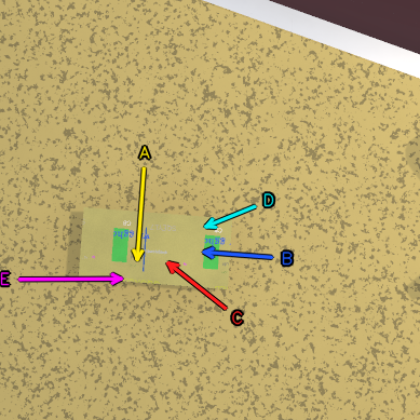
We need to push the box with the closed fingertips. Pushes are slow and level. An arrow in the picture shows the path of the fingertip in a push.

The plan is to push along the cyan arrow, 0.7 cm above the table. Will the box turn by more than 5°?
No.
